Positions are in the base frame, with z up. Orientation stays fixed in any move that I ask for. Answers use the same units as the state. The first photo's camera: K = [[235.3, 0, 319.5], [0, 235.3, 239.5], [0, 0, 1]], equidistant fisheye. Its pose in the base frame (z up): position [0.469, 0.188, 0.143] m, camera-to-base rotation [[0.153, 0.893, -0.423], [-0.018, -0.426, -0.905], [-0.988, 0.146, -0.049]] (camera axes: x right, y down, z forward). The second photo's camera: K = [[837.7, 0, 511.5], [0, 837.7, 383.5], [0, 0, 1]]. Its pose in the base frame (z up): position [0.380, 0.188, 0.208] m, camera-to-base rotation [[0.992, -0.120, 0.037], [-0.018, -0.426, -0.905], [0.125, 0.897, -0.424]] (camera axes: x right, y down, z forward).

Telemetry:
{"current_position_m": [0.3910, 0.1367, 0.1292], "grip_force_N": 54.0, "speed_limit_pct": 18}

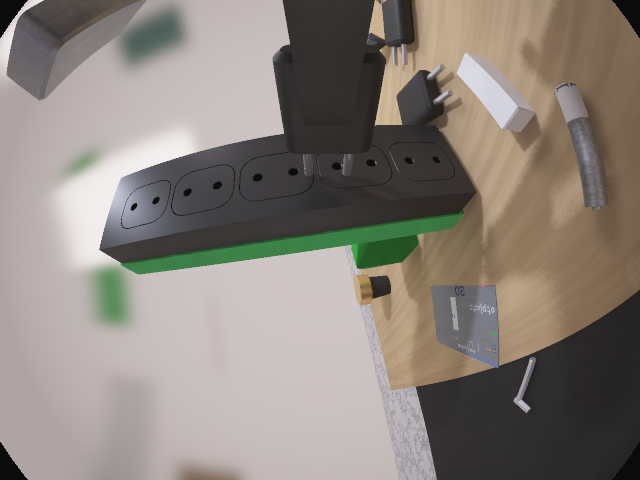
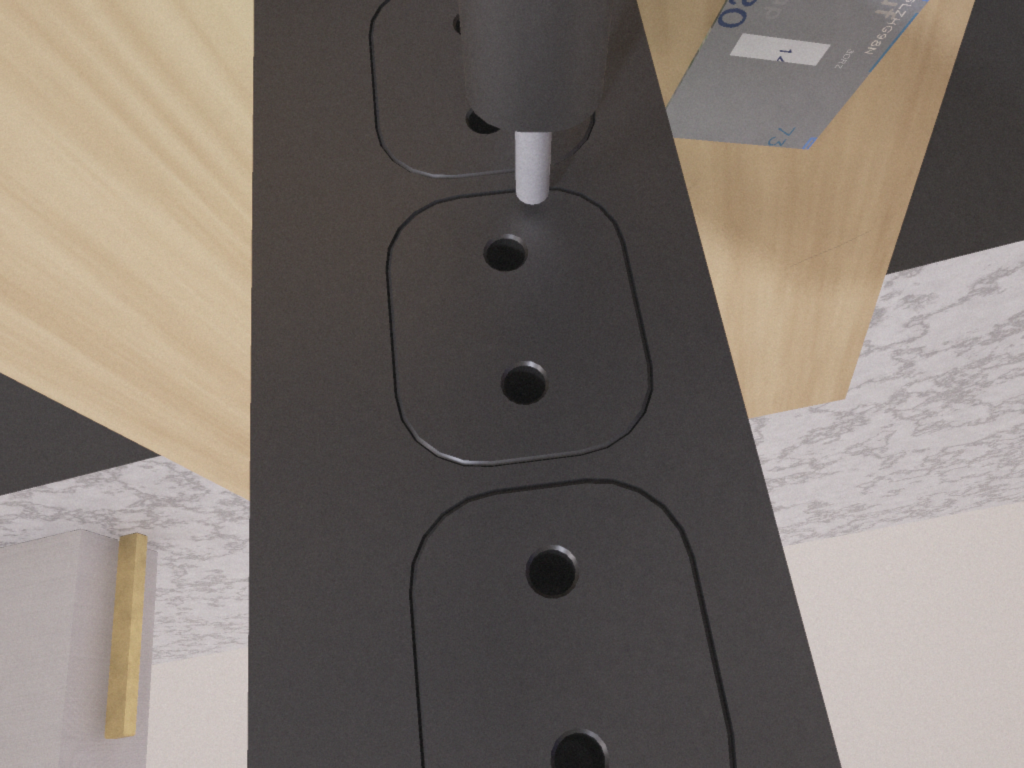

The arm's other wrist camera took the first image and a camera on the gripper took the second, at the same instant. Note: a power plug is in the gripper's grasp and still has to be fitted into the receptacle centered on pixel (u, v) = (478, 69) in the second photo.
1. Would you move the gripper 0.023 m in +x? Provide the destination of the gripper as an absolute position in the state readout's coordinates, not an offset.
[0.4140, 0.1367, 0.1292]

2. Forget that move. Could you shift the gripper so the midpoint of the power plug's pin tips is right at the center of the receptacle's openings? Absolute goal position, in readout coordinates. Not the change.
[0.3850, 0.1351, 0.1138]
